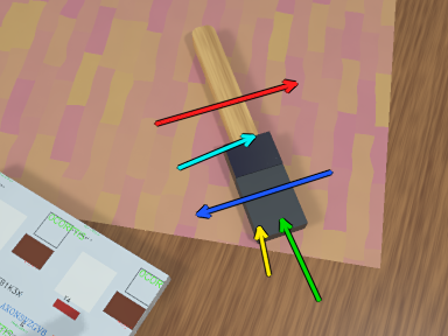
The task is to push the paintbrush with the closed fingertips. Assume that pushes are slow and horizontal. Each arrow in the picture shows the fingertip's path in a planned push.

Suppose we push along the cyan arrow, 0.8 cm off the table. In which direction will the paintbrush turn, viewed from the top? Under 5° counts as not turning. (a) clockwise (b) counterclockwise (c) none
b
